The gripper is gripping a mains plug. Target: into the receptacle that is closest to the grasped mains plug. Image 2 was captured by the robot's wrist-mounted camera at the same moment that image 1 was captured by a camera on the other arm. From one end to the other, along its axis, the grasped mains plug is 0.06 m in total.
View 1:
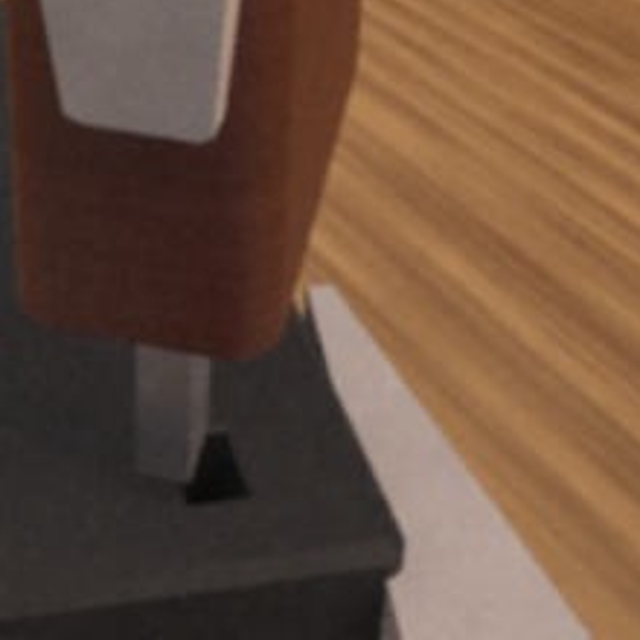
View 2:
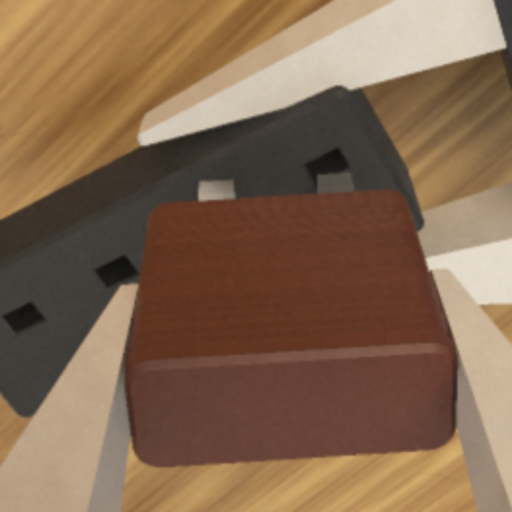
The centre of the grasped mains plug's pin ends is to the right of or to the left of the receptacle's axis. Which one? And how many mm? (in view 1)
2.4 mm right

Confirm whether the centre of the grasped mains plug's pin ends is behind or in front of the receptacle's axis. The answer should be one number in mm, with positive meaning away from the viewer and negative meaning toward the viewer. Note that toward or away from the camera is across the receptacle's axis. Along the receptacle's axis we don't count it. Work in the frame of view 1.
-0.4

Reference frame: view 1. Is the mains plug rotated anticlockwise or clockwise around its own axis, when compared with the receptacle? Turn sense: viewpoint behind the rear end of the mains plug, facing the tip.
clockwise

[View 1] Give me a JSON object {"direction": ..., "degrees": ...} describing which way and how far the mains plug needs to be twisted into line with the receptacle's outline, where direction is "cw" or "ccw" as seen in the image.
{"direction": "ccw", "degrees": 26}

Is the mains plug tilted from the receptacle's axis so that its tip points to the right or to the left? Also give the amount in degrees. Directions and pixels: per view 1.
1° right
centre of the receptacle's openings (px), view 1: (176, 369)
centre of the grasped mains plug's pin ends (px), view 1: (205, 360)
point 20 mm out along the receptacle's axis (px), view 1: (181, 167)
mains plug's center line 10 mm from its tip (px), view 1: (207, 262)
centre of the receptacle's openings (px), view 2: (276, 192)
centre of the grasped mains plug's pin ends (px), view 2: (275, 185)
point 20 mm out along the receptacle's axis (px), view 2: (279, 250)
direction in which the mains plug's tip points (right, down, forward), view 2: [-0.04, -0.39, 0.92]
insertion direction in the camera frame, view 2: [-0.02, -0.38, 0.93]
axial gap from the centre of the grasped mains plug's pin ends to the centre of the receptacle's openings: 1.4 mm
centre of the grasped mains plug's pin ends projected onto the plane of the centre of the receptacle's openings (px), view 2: (275, 181)
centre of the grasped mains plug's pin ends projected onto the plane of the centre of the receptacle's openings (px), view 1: (204, 373)
